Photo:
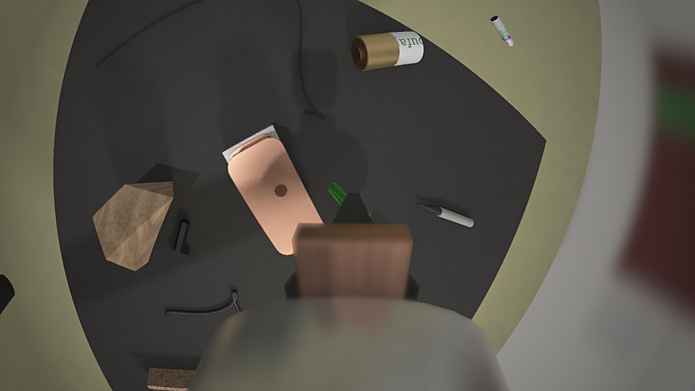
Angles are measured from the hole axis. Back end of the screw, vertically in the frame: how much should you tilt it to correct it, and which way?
4.9°, up
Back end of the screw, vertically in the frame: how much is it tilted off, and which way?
4.9°, down
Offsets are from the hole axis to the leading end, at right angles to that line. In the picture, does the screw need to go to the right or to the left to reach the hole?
It needs to go to the left.
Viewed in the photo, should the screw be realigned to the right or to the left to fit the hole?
Left
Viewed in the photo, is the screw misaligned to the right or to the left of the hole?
Right
